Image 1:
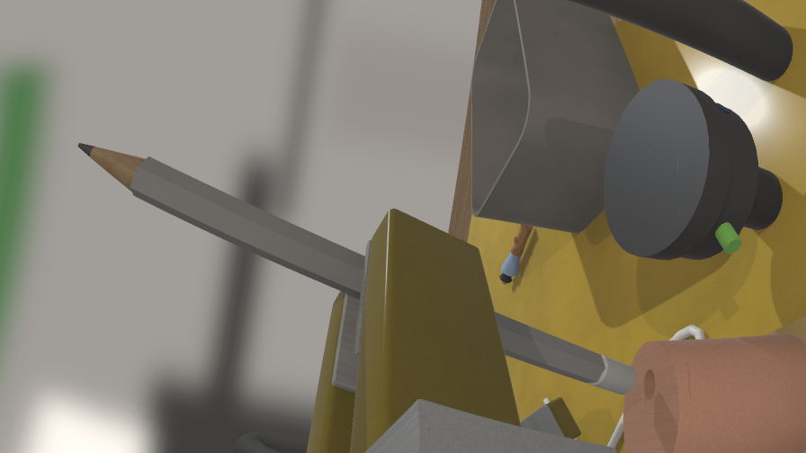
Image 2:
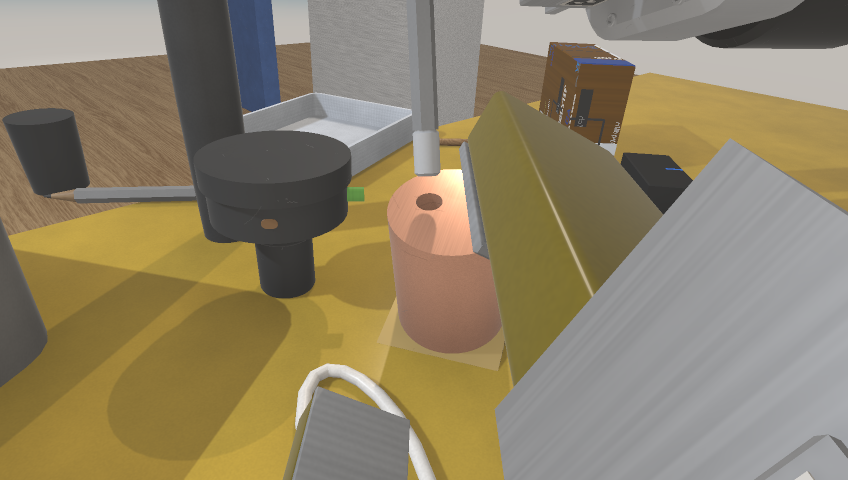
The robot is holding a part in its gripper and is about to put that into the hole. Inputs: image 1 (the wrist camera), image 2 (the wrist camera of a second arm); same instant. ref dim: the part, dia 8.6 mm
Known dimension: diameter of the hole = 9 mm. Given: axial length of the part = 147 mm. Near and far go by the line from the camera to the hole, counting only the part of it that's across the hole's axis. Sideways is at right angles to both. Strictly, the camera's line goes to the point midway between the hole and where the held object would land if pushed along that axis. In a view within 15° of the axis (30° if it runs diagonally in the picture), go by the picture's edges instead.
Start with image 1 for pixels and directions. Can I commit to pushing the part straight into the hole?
Not yet. Swing the part's rear end 13° down in the image and 31° away from the camera, pivoting on its leading end. Shift the part 1.5 mm down in the image and 2.8 mm away from the camera. Then push it straight in.
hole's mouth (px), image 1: (649, 384)
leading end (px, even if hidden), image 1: (626, 380)
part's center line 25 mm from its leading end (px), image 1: (567, 359)
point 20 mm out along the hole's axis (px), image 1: (586, 386)
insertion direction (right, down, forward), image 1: [0.99, 0.03, -0.17]
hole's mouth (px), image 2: (429, 201)
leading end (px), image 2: (427, 175)
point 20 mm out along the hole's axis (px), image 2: (427, 152)
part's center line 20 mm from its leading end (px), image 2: (424, 113)
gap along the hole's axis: 8.5 mm
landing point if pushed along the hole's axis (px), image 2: (428, 195)
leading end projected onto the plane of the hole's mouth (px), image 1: (653, 379)
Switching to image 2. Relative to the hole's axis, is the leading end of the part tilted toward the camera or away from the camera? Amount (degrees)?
toward, 33°
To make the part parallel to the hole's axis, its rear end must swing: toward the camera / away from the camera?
toward
